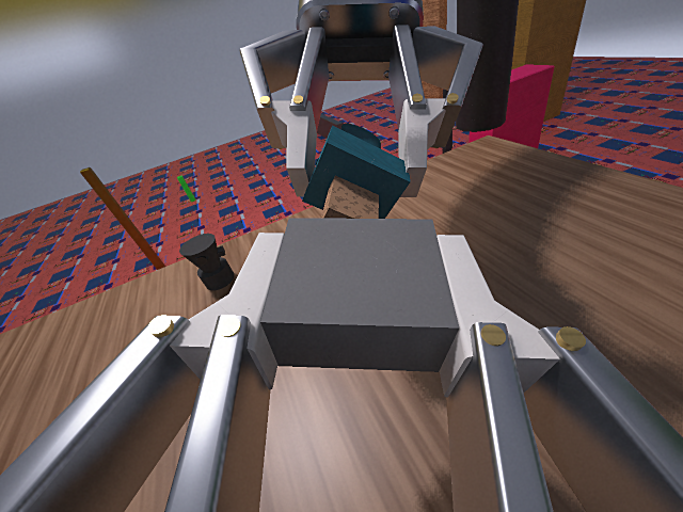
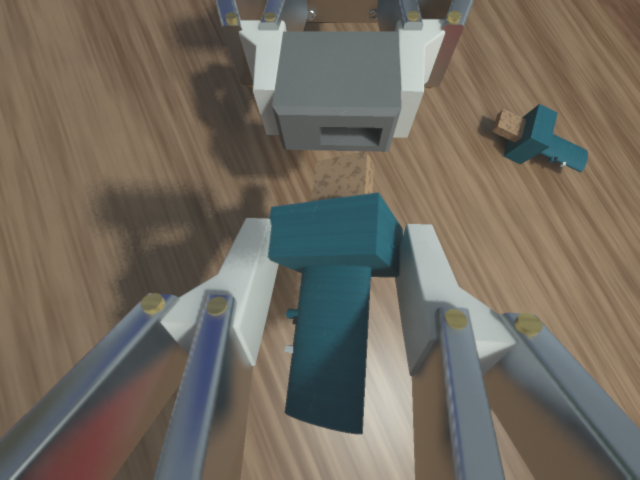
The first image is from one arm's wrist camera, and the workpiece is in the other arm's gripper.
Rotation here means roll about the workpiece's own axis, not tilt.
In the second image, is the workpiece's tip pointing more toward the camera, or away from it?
away

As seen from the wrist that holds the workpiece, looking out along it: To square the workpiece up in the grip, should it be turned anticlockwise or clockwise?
clockwise

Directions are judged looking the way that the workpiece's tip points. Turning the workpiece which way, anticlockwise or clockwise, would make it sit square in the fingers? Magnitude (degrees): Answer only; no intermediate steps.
clockwise, 26 degrees

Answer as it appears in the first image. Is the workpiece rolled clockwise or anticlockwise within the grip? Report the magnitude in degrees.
clockwise, 26 degrees
